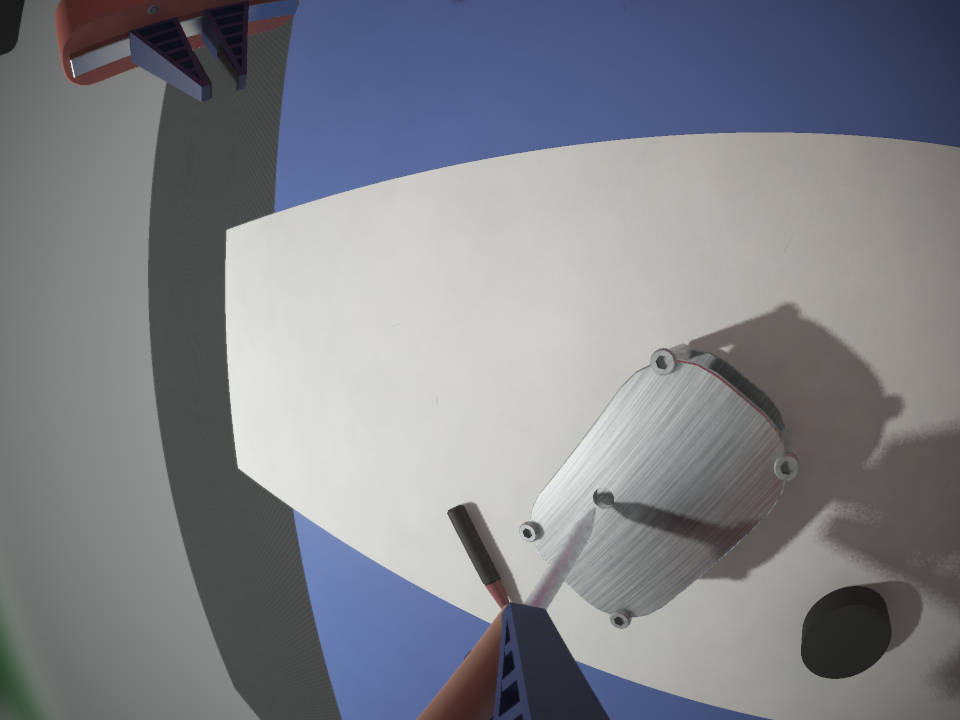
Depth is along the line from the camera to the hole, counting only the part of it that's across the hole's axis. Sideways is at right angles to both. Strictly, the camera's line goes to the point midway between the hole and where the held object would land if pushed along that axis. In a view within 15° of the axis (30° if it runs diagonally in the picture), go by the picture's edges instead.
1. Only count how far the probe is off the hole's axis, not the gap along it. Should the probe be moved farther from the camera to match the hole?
No
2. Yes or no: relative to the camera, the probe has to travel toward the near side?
Yes
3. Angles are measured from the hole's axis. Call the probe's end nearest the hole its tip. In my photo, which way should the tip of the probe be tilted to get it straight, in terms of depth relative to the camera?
Away from the camera
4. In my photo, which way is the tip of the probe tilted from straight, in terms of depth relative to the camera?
Toward the camera
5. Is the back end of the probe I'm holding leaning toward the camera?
No.
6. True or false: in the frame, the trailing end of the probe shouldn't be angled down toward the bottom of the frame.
True
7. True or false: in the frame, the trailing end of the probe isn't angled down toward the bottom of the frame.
False
